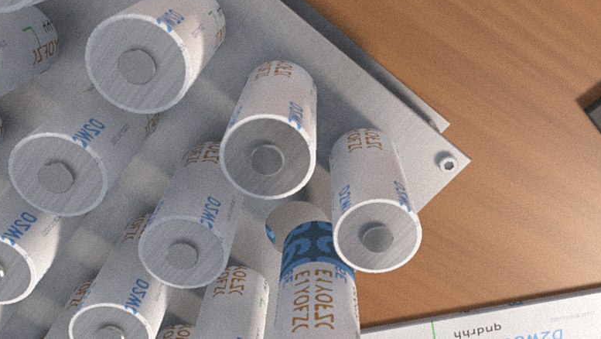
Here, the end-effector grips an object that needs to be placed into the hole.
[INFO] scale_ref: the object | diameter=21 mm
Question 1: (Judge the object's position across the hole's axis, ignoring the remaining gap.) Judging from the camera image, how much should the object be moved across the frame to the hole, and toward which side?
6.5 mm toward the left
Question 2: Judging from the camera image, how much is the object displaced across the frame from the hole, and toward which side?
6.5 mm toward the right
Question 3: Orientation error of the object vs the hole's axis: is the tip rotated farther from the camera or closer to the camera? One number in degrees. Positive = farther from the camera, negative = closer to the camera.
0.0
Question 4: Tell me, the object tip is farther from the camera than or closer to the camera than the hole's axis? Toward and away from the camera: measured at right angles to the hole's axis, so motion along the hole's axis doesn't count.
closer
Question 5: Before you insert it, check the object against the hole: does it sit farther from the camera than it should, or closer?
Closer
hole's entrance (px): [297, 229]
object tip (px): [317, 249]
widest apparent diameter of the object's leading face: 69 px
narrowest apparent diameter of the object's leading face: 57 px
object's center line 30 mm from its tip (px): [317, 321]
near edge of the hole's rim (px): [298, 201]
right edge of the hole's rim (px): [330, 230]
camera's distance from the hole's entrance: 17.2 cm
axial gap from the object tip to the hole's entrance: 11.7 mm
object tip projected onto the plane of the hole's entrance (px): [317, 227]
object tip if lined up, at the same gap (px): [296, 251]
